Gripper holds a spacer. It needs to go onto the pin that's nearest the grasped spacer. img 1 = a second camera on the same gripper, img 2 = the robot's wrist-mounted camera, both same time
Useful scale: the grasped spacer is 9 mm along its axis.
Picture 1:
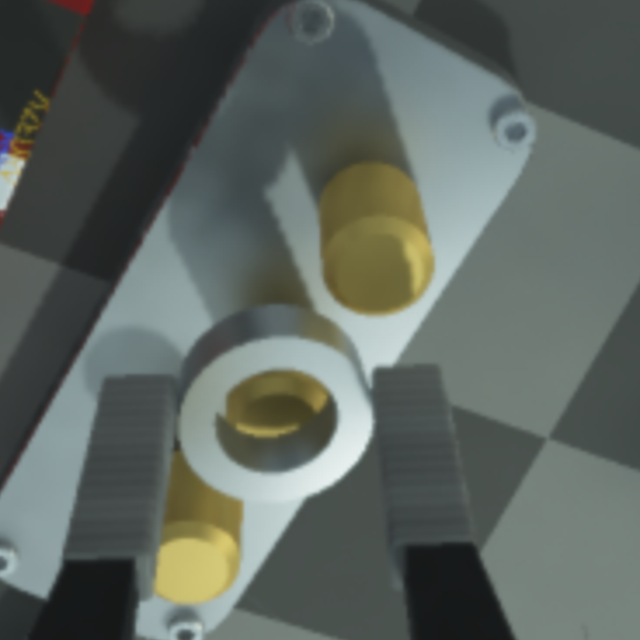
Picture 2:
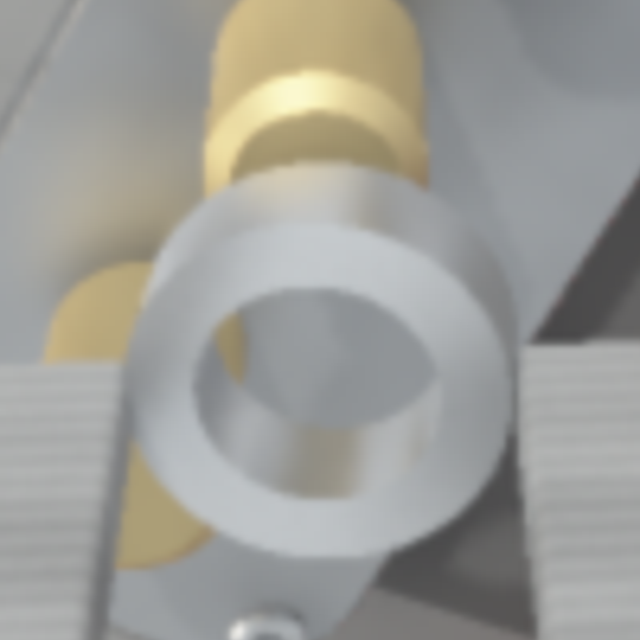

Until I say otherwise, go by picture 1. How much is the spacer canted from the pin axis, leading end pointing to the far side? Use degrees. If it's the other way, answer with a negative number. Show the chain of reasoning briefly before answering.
If it were straight, the spacer would be seen about 33° from end-on
It's seen about 34° from end-on
Its tail end leans 34 - 33 = 1° to the far side, so its leading end points to the near side
Final answer: -1
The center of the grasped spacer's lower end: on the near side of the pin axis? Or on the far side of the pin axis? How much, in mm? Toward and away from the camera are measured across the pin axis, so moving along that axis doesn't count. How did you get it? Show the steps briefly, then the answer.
Picture 1: leading end at (271, 385), pin at (279, 429)
Picture 2: leading end at (331, 327), pin at (316, 187)
Let g be the gap along the axis, d the offset away from picture 1's camera, and s the offset to the right in picture 1
s ≈ -1.2 mm
In picture 1 it looks -5.9 mm out along the axis: 0.57 g + 0.82 d = -5.9
In picture 2 it looks 9.6 mm out along the axis: 0.47 g - 0.88 d + 0.01 s = 9.6
Solving: g = 3.0 mm, d = -9.3 mm
Final answer: near side, 9.3 mm
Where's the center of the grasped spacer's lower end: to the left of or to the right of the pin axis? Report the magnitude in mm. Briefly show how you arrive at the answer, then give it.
Leading end at (271, 385), pin at (279, 429)
Gap along the axis ≈ 3.0 mm
Pushed straight on, it lands at (271, 373)
Its miss has a component of 8.4 px left
Scale that way ≈ 7.05 px/mm
Offset = 8.4 / 7.05 = 1.2 mm
Final answer: left, 1.2 mm
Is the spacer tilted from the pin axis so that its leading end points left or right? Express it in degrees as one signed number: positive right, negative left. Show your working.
Leading end at (271, 385)
10 mm back along its center line: (278, 427)
If it were straight, that would be at (270, 427)
The difference has a component of 7.9 px right
At about 7.61 px/mm, that's 7.9 / 7.61 = 1.0 mm
Its tail end leans asin(1.0 / 10) = 6° that way, so its leading end points left
Final answer: -6
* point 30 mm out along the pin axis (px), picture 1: (277, 572)
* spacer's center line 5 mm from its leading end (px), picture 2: (323, 365)
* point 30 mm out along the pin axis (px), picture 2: (310, 432)
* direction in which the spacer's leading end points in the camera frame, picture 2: [0.03, -0.38, 0.93]
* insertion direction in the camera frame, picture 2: [-0.07, -0.38, 0.92]
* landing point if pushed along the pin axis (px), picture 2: (331, 304)
